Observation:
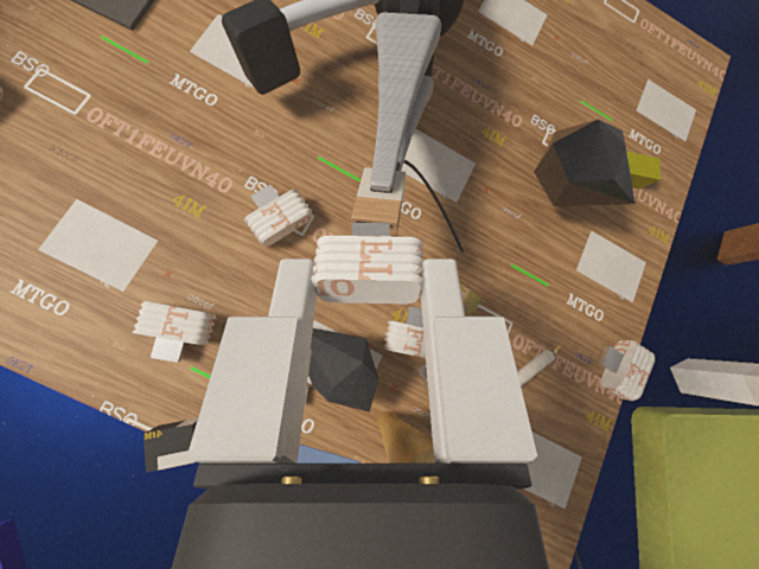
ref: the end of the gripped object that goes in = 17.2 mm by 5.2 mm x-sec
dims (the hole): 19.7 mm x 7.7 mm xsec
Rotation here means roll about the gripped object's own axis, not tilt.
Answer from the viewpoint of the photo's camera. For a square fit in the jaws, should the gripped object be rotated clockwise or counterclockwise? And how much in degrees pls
0.2 degrees clockwise
